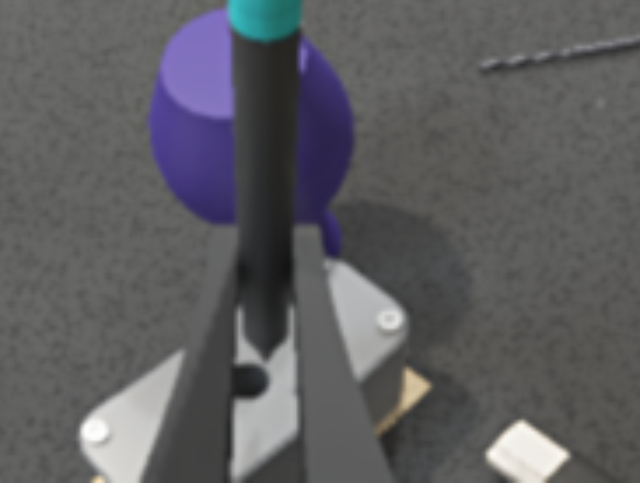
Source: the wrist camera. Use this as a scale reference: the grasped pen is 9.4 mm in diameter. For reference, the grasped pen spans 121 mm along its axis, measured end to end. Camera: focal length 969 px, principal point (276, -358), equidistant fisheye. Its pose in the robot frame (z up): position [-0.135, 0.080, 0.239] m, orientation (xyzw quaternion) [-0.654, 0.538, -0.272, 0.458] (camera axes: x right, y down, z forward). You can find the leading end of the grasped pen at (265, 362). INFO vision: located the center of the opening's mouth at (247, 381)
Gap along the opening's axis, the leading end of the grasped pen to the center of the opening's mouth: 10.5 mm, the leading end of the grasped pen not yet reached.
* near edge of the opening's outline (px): (252, 400)
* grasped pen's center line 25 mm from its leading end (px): (265, 311)
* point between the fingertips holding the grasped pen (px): (265, 253)
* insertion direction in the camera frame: [0.08, 0.92, 0.39]
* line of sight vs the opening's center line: 24°
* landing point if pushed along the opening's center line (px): (270, 380)
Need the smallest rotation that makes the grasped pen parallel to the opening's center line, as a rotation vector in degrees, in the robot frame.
[-5, -1, 0]
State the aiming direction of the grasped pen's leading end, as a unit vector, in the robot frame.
[-0.08, 0.13, -0.99]
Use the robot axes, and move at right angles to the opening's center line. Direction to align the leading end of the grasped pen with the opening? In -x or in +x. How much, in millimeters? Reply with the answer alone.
1.4 mm -x
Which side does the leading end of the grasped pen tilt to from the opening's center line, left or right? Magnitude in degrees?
5° left
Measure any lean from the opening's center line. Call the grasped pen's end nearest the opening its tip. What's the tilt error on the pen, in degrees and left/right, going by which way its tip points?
5° left
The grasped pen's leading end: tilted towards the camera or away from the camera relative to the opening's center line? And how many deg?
2° away
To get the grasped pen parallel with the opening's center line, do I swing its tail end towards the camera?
no
